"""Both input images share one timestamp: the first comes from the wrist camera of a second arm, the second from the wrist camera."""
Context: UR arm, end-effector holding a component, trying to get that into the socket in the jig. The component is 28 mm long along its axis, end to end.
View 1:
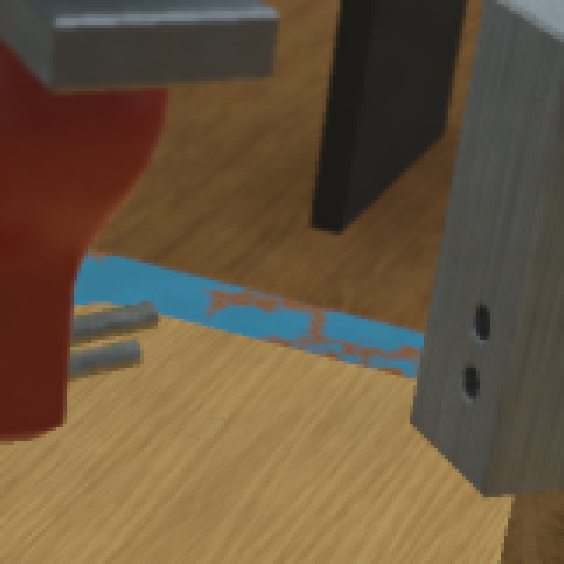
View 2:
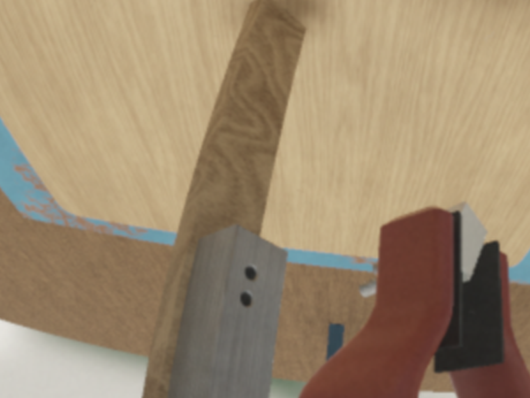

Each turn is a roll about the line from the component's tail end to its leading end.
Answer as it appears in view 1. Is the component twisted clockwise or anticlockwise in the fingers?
clockwise

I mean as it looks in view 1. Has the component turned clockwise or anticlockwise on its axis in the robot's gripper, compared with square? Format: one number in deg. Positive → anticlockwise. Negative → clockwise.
-32

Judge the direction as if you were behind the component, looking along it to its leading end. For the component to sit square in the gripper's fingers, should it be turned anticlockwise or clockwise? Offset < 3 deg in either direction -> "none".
anticlockwise

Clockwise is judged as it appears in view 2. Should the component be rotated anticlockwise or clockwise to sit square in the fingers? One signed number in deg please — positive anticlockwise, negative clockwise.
32

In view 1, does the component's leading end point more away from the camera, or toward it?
away
